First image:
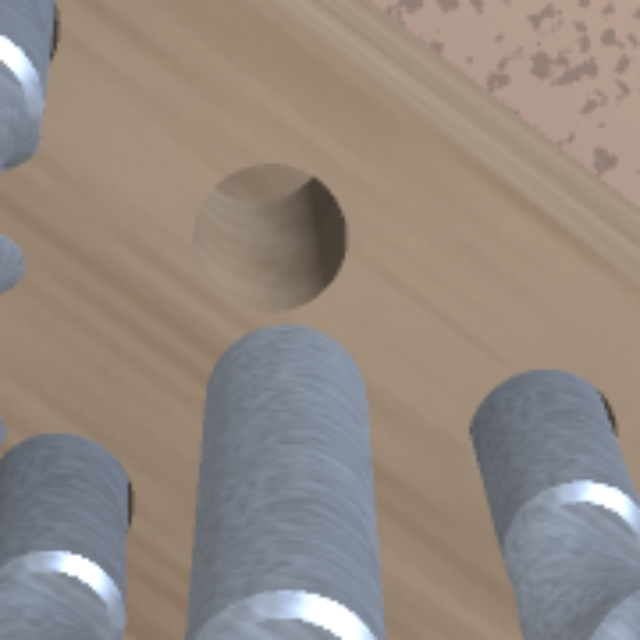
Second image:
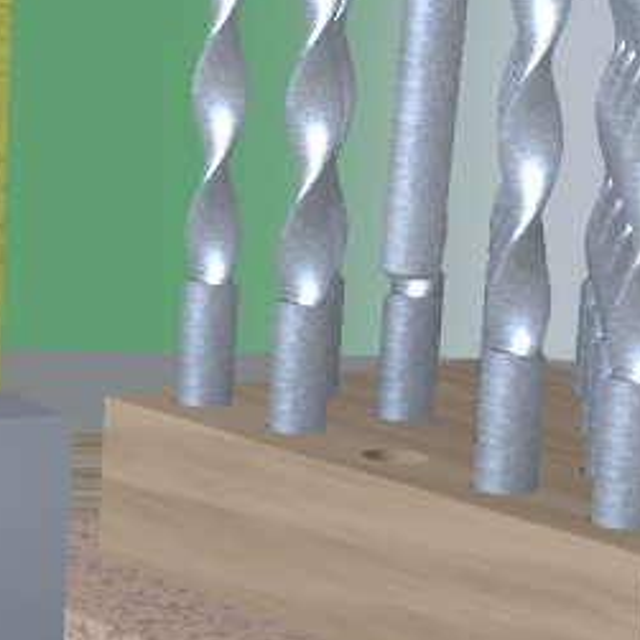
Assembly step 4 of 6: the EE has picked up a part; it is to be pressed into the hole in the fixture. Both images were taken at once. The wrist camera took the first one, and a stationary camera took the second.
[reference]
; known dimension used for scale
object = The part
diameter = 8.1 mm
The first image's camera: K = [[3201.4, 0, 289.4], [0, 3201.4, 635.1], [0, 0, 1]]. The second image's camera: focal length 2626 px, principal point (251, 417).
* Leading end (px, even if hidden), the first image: (286, 397)
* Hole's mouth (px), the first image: (270, 239)
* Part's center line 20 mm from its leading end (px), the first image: (285, 527)
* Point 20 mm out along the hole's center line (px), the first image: (283, 355)
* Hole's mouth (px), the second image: (395, 456)
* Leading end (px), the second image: (409, 275)
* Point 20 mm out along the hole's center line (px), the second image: (405, 308)
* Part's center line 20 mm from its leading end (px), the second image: (423, 124)
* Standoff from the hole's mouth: 24.3 mm
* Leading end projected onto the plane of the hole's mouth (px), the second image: (397, 455)
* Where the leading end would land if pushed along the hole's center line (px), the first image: (269, 251)

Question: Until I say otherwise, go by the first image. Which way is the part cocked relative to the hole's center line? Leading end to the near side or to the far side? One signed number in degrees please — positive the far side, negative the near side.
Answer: +3

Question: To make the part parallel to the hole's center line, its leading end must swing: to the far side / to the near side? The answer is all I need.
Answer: Near side

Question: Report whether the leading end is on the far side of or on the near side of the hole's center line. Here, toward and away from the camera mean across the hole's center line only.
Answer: Far side

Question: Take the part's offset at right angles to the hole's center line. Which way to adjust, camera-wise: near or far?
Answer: Near.

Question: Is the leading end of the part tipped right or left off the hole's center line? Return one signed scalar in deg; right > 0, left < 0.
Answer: +2

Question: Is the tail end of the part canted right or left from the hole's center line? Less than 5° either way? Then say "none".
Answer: none
